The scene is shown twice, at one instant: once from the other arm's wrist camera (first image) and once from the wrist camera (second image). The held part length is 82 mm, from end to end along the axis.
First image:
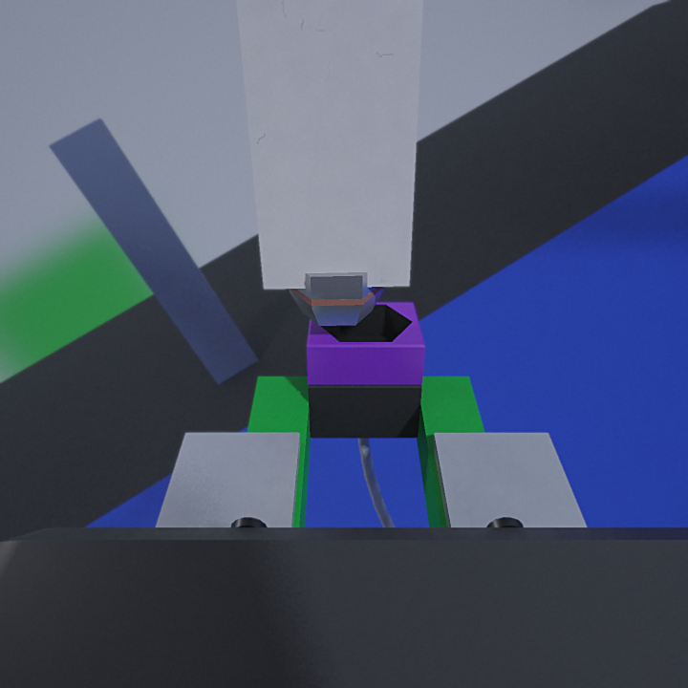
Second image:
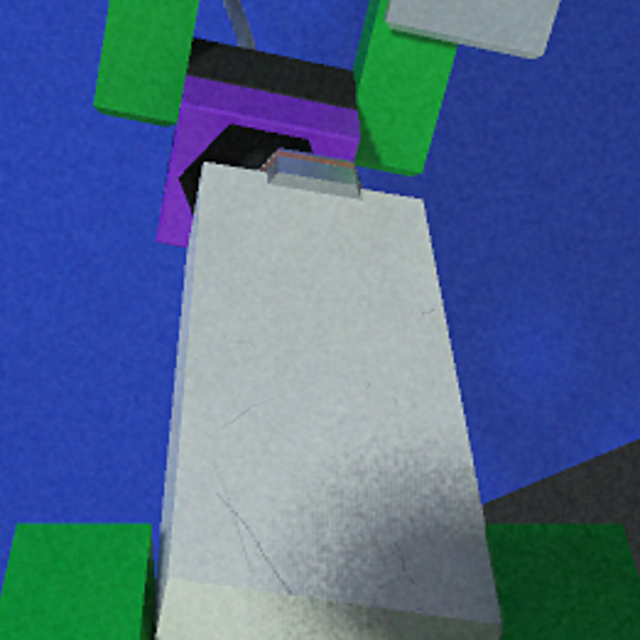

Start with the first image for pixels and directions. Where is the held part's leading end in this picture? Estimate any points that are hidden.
[337, 311]
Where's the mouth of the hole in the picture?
[364, 321]
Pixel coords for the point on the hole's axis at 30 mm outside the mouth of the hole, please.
[367, 179]
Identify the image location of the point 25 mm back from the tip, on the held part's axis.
[334, 189]
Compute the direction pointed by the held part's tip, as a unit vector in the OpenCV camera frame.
[0.01, 0.87, 0.49]
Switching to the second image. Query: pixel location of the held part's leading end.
[301, 196]
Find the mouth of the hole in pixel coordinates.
[255, 193]
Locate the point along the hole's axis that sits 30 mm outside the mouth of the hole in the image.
[249, 311]
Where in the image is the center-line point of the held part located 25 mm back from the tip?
[305, 296]
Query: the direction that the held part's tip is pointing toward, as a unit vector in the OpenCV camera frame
[0.01, -0.60, 0.80]
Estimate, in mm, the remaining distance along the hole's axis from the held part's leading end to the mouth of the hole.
3.6 mm
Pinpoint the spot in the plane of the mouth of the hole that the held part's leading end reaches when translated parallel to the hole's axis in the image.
[301, 184]
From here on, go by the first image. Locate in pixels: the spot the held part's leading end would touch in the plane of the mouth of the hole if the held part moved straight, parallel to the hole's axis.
[337, 327]
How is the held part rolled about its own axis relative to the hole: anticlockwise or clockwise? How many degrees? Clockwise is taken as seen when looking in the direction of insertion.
Anticlockwise, 1 deg
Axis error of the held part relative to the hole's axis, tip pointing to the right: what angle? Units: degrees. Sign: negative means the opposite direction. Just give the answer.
1
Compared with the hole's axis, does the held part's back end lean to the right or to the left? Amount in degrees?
Left, 1 deg
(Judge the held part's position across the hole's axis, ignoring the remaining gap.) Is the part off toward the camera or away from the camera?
toward the camera
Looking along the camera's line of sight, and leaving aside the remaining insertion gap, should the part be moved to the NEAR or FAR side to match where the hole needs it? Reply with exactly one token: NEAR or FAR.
FAR
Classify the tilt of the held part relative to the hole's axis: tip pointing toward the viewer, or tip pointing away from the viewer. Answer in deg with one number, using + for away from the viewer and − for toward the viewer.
0
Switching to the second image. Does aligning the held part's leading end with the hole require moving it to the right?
No
